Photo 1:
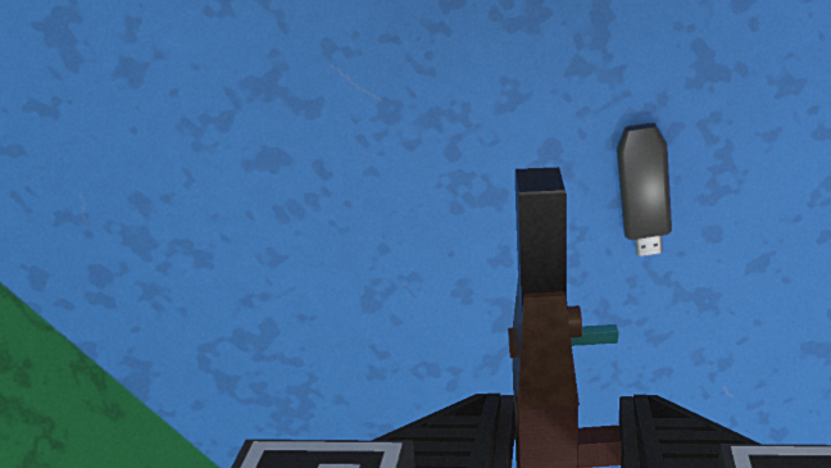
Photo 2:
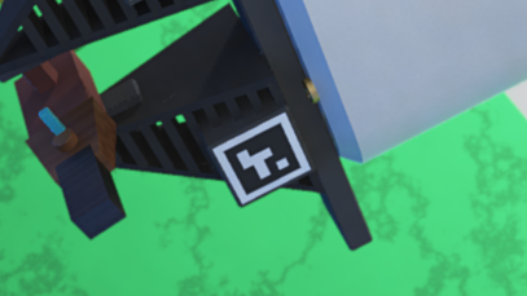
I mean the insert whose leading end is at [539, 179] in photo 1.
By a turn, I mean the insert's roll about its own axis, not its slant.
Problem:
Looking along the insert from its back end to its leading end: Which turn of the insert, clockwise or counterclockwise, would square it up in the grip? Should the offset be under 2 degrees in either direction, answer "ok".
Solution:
counterclockwise
